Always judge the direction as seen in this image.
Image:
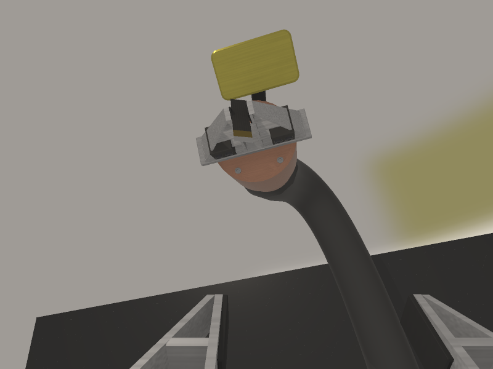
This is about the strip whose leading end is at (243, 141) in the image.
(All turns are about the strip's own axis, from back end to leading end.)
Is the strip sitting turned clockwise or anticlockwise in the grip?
clockwise
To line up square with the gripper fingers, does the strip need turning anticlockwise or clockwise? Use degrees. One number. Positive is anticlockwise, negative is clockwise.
25
